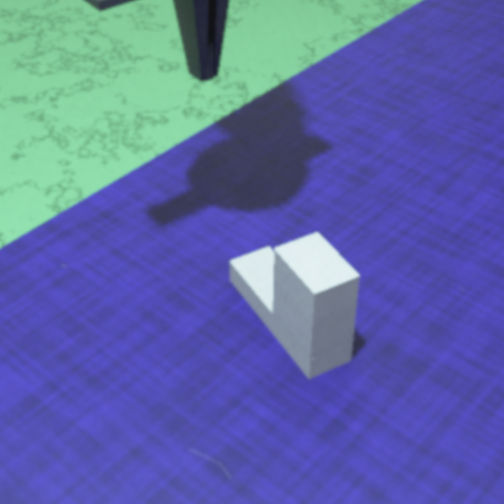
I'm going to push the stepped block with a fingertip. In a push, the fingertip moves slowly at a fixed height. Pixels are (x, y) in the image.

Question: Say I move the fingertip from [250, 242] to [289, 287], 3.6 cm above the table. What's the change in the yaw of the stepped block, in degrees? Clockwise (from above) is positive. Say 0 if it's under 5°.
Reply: -9
